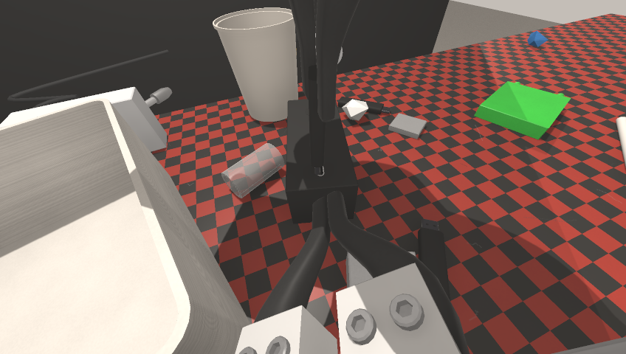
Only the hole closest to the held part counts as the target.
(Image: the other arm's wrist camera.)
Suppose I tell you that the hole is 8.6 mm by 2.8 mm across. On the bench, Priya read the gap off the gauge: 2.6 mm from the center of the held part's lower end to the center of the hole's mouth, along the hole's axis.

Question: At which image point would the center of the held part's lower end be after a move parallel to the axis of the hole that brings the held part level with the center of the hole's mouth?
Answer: (317, 172)
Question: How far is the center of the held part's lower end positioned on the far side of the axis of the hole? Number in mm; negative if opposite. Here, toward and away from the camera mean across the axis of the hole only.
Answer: -2.2
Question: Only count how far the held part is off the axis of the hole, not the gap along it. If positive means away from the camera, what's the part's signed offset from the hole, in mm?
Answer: -2.2 mm
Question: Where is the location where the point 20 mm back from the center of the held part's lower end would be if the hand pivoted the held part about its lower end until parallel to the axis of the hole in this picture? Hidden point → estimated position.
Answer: (315, 136)
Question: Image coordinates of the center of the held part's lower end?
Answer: (317, 168)
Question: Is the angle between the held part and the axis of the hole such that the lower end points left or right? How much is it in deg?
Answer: 2.4 degrees left
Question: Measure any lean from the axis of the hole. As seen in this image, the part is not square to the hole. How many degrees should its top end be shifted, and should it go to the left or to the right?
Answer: 2.4 degrees, to the left
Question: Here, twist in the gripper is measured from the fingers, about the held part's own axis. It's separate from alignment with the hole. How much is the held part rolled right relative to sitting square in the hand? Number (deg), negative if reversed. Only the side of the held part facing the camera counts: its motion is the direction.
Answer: -18.6
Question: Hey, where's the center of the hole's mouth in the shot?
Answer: (320, 169)
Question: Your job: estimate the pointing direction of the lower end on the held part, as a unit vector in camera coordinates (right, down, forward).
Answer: [0.01, 0.65, 0.76]
